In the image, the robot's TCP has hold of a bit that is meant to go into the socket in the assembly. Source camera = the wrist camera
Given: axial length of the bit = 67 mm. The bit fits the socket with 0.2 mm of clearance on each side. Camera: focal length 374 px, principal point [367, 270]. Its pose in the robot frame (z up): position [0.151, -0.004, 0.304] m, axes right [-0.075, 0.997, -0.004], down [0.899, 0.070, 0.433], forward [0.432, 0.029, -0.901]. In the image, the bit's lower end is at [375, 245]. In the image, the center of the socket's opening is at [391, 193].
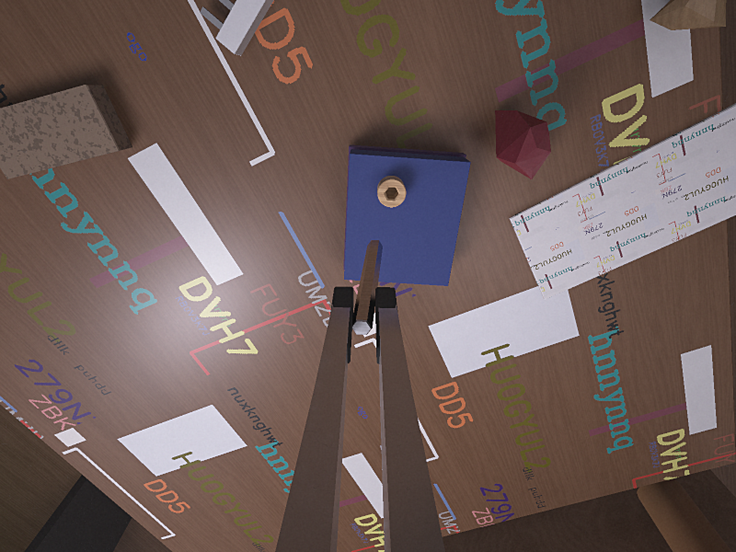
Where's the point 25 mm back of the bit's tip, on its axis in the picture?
[371, 270]
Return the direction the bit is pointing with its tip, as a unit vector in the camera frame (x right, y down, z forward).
[0.09, -0.51, 0.86]
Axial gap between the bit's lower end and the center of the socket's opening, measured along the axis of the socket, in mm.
Unclear when looking along the axis: probably 35 to 59 mm. A side view would help.
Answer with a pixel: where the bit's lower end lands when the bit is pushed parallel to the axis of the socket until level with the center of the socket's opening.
[374, 218]
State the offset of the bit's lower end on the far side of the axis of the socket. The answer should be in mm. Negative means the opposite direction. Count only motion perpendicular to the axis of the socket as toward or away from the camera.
14.4
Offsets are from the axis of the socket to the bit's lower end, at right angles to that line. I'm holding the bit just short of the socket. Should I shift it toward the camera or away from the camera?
I should shift it toward the camera.
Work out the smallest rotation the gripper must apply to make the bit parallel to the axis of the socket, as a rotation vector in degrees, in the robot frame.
[-5, -5, 0]
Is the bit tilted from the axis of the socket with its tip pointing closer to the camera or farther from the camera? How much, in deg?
4° closer
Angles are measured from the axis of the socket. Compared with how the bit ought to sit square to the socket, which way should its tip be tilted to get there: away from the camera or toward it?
Away from the camera
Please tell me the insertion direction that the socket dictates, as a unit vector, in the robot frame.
[0.00, 0.00, -1.00]
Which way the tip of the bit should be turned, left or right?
It should be turned to the left.
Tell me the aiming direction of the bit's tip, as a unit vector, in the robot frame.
[-0.09, 0.08, -0.99]
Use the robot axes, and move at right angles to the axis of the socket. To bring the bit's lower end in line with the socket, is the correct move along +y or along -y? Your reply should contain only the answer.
+y
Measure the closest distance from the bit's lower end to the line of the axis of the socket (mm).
19.2
